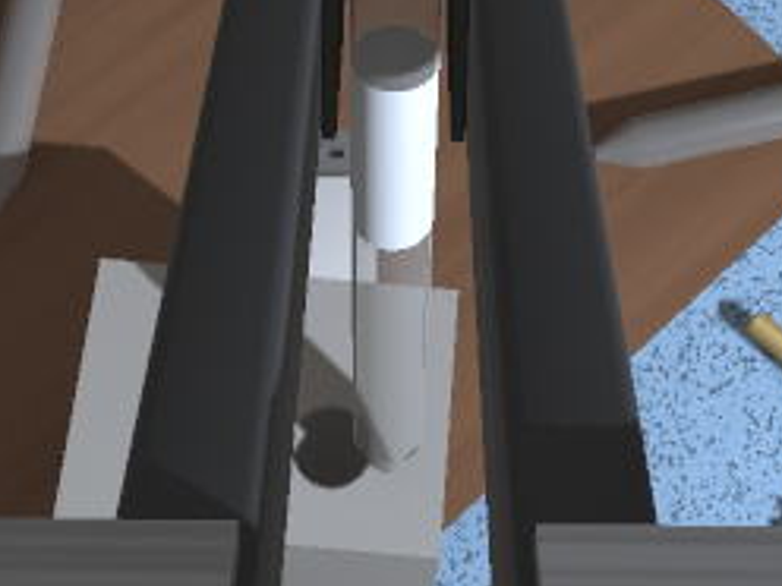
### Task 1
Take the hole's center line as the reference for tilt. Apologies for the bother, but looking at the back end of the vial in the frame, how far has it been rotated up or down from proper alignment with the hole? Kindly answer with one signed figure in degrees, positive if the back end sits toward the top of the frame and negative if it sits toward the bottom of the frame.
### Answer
+16°
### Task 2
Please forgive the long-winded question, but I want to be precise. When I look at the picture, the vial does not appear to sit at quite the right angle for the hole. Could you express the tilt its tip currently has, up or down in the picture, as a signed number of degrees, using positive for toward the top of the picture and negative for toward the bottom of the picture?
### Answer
-16°
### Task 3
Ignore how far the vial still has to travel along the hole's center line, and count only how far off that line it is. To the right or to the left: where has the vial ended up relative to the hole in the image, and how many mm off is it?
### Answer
To the right, 7.2 mm
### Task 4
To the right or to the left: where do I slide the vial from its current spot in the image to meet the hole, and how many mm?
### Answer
To the left, 7.2 mm
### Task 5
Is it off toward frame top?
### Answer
No
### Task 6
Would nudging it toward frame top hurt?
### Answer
No
